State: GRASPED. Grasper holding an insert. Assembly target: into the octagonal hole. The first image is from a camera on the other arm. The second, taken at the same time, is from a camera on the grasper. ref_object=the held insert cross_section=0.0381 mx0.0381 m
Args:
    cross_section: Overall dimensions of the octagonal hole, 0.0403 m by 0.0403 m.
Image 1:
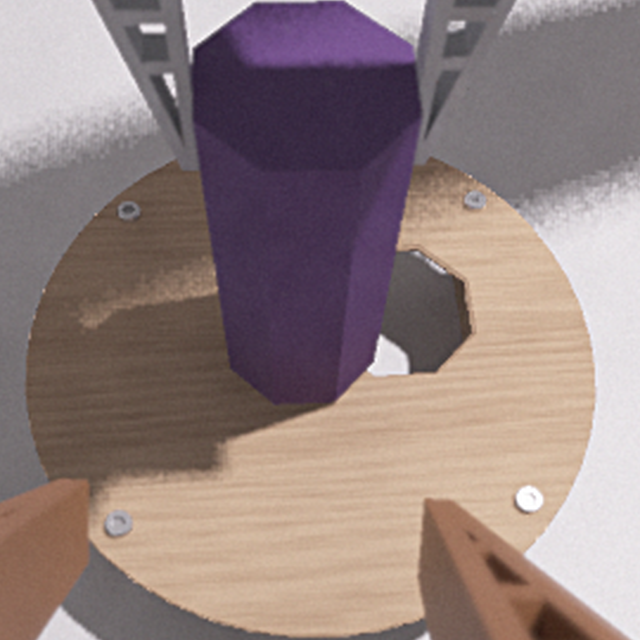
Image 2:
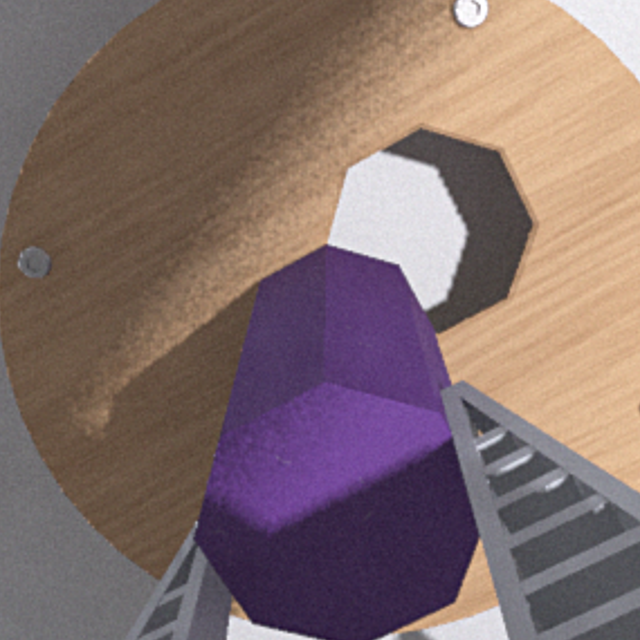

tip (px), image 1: (300, 339)
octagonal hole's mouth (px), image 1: (397, 308)
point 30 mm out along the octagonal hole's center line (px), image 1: (412, 242)
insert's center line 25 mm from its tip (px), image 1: (301, 287)
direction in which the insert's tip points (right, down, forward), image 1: [-0.05, 0.40, 0.92]
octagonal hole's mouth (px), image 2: (430, 236)
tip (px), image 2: (337, 339)
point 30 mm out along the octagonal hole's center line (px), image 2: (444, 268)
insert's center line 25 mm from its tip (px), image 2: (338, 376)
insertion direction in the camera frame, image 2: [-0.03, -0.39, 0.92]
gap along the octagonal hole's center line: 1.7 mm
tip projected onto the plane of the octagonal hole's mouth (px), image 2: (337, 336)
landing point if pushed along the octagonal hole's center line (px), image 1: (300, 342)
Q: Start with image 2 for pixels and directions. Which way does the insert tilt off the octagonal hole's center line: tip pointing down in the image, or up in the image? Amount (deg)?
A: 0.2 degrees up
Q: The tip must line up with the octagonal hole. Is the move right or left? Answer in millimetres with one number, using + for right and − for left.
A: 19.4
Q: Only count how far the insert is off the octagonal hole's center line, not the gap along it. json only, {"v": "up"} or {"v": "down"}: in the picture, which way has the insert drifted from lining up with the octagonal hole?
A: {"v": "down"}
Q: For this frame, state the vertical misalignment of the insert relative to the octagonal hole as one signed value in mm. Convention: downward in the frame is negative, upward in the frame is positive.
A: -21.6 mm
